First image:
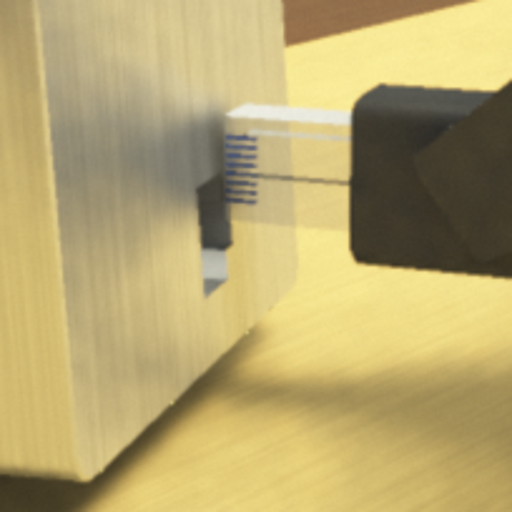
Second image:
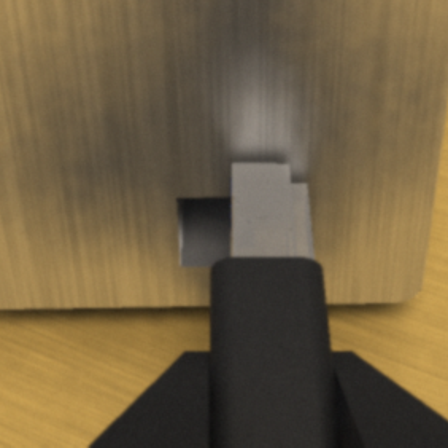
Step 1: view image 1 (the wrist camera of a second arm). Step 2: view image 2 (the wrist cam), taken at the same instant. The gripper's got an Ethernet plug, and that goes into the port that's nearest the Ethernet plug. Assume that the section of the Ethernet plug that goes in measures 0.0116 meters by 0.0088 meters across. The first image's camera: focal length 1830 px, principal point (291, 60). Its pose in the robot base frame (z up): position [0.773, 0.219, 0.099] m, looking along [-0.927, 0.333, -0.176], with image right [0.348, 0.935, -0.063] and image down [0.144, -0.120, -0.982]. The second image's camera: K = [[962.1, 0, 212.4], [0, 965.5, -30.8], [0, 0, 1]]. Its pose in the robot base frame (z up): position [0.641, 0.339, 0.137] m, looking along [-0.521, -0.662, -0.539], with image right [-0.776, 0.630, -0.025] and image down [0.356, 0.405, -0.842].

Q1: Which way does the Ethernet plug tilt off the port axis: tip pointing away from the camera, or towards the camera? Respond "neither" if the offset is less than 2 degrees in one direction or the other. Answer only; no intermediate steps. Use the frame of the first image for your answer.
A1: neither
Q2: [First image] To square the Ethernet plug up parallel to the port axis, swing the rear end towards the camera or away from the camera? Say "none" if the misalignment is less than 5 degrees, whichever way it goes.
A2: none
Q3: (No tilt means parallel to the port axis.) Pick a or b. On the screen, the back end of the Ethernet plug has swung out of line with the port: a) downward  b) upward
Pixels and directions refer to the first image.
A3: a
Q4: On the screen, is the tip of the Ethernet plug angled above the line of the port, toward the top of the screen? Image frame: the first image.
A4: Yes
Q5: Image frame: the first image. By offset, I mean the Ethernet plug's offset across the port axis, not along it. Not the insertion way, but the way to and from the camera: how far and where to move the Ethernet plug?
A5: 4.3 mm closer to the camera
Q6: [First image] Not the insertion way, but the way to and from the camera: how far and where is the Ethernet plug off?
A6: 4.3 mm too far from the camera
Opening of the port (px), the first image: (212, 235)
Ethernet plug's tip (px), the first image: (232, 161)
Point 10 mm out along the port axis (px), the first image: (300, 237)
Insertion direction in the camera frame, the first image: [-0.95, 0.00, 0.33]
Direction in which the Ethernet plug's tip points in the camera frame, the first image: [-0.95, -0.06, 0.32]
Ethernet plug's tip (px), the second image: (259, 196)
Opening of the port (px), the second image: (207, 232)
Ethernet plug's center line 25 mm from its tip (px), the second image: (268, 397)
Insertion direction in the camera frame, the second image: [0.00, -0.54, 0.84]
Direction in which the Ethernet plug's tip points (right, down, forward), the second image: [0.00, -0.59, 0.81]
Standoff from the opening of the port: 0.05 cm
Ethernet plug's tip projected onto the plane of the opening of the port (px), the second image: (259, 193)
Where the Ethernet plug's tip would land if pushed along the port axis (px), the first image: (228, 161)
